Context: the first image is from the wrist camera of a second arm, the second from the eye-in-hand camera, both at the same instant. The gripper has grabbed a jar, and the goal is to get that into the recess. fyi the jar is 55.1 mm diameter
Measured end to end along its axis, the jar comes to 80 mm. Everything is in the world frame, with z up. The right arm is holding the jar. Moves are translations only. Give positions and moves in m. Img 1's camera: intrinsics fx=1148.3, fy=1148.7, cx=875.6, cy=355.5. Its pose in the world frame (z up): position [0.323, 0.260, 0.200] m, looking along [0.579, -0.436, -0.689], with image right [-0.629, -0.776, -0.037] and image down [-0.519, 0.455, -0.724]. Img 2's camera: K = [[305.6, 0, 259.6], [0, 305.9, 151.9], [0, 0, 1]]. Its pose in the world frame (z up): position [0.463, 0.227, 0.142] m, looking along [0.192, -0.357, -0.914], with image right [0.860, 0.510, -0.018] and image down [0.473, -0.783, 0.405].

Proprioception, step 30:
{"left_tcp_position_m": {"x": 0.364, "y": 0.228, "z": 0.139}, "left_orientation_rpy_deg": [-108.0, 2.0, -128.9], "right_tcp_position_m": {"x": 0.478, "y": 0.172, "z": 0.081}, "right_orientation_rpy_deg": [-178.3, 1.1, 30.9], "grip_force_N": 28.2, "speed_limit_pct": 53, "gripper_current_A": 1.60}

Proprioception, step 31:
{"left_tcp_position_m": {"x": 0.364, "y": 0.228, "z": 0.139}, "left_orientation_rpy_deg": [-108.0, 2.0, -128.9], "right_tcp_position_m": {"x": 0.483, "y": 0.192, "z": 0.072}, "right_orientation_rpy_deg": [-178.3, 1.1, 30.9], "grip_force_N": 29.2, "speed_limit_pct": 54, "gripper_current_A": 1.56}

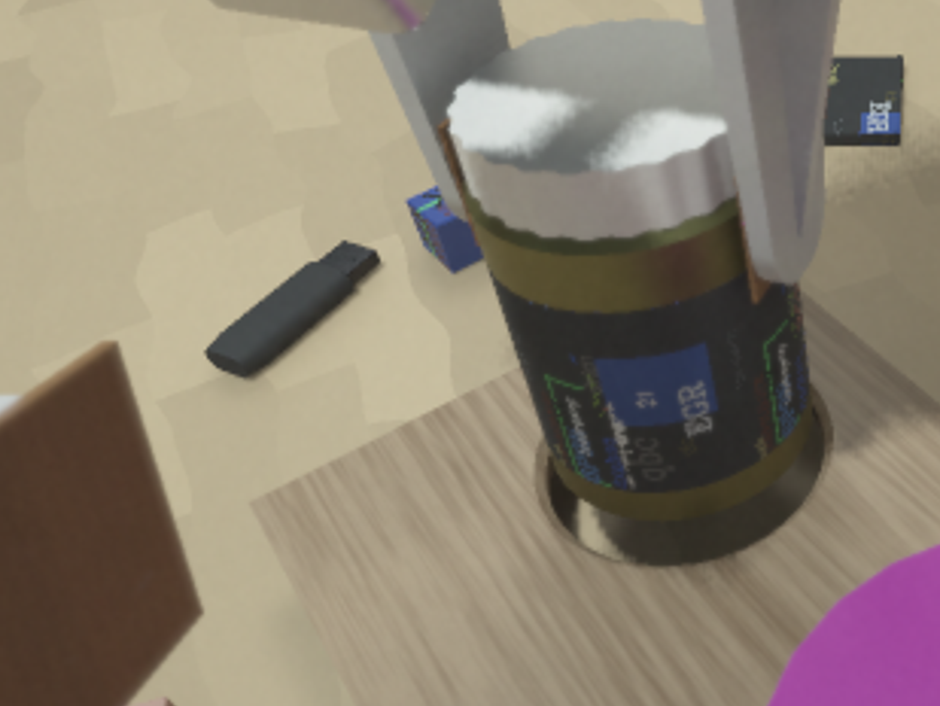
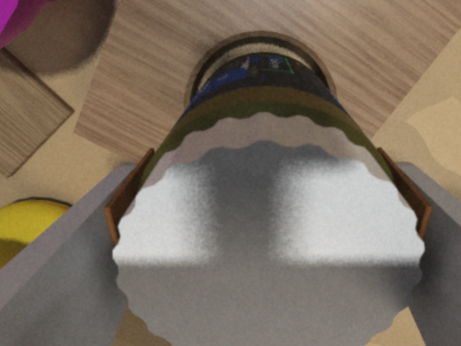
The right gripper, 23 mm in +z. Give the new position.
{"x": 0.483, "y": 0.192, "z": 0.095}
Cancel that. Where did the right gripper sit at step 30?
{"x": 0.478, "y": 0.172, "z": 0.081}
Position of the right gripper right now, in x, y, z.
{"x": 0.483, "y": 0.192, "z": 0.072}
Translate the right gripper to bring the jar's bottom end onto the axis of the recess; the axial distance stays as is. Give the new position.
{"x": 0.480, "y": 0.194, "z": 0.072}
